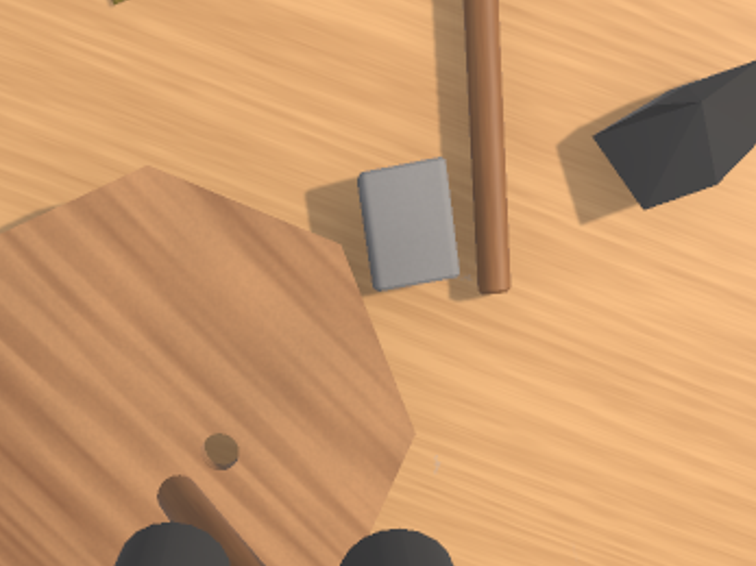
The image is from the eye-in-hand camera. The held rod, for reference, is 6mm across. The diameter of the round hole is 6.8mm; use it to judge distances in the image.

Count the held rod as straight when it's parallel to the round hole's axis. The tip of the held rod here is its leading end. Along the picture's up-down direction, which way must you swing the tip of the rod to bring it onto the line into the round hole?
Downward

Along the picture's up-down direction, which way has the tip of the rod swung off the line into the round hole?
Upward

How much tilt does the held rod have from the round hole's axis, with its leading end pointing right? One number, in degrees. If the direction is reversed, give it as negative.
-22

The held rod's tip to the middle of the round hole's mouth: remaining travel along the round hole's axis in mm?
Can't tell exactly from nearly end-on: roughly 30 to 47 mm. A look from the side would settle it.

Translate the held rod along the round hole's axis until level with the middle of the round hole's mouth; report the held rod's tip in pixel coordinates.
(206, 444)

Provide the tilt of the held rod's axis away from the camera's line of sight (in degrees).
22°

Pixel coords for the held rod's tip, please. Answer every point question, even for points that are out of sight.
(176, 493)

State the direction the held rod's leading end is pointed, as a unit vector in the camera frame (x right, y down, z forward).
[-0.29, -0.27, 0.92]

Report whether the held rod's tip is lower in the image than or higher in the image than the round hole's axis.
Higher

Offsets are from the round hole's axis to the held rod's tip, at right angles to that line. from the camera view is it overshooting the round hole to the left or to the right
to the left

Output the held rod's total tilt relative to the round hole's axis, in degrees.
22°
